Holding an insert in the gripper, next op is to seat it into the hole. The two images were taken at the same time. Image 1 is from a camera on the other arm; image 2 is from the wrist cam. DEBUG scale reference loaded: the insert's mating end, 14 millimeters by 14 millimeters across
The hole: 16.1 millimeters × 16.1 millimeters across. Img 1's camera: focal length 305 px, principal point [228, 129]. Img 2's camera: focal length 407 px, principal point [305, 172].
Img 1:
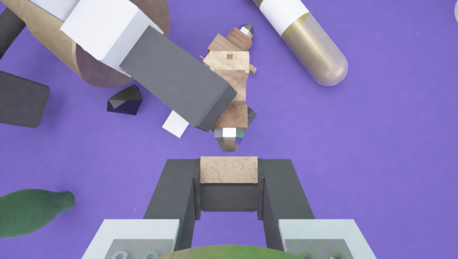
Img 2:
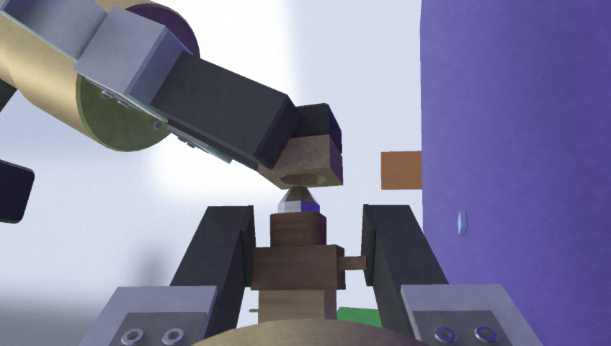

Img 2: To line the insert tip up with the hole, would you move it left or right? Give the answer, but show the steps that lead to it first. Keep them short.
Tip at [298, 187], hole at [303, 179]
Gap along the axis ≈ 2.9 mm
Pushed straight in, it lands at [298, 180]
Its miss has a component of 4.4 px left
Scale that way ≈ 2.75 px/mm
Offset = 4.4 / 2.75 = 1.6 mm
Answer: Right
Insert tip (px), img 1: [229, 151]
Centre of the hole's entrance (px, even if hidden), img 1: [228, 157]
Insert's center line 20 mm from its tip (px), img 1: [229, 110]
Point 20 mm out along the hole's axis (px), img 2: [303, 234]
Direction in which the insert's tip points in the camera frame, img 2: [-0.01, -0.96, 0.27]
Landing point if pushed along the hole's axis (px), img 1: [229, 157]

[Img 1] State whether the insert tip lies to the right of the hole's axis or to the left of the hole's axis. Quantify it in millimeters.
0.0 mm
